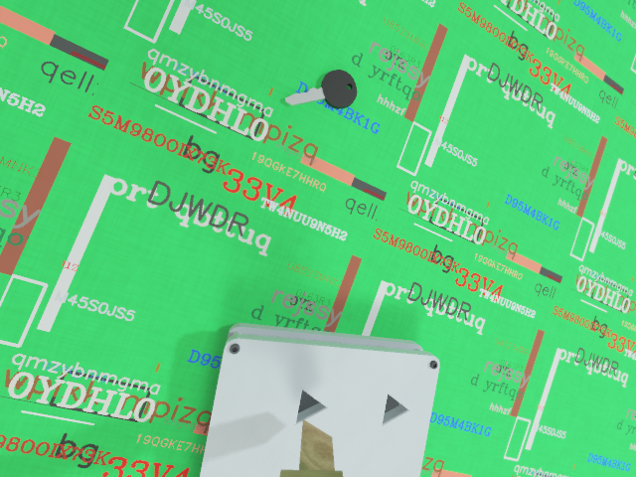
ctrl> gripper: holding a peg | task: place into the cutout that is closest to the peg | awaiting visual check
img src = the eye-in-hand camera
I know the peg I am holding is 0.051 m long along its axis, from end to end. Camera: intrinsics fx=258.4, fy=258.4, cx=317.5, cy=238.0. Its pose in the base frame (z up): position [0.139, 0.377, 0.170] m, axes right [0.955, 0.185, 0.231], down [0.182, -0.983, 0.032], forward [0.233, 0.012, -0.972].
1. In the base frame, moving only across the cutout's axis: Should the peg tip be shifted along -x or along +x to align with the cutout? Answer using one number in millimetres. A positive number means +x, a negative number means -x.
0.0
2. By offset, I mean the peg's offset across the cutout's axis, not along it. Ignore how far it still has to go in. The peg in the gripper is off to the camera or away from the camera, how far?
Away from the camera, 4.4 mm.
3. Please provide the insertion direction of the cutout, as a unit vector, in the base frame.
[0.00, 0.00, -1.00]
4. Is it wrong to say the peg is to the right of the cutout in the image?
Yes
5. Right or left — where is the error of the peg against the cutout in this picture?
Left
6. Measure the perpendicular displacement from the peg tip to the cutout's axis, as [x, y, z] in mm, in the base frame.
[0.0, 4.9, 0.0]
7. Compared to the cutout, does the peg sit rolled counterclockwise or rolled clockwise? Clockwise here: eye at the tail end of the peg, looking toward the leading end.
Counterclockwise
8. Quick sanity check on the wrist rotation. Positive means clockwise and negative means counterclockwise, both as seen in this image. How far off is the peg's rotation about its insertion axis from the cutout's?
-9.3°
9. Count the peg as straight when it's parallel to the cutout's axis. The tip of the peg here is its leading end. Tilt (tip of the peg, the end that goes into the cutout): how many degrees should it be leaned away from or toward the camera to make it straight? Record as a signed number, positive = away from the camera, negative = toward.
-6.8°
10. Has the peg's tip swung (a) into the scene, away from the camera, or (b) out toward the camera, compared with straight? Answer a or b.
a
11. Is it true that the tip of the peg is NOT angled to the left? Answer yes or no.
yes
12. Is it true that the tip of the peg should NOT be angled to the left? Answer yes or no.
no
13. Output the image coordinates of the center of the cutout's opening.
(308, 407)
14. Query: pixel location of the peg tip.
(312, 435)
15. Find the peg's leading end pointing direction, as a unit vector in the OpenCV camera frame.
[-0.01, 0.03, 1.00]
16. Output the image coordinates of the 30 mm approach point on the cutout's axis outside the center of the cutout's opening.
(320, 449)
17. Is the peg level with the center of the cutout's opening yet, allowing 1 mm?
No
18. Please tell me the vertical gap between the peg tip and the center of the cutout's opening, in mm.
14.9 mm
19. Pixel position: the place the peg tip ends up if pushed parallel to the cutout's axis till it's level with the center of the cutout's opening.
(307, 415)
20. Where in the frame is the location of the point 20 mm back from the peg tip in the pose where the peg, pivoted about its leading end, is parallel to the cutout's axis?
(321, 468)
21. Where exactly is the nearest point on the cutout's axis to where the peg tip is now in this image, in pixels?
(314, 425)
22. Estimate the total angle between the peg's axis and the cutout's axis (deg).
13.5°
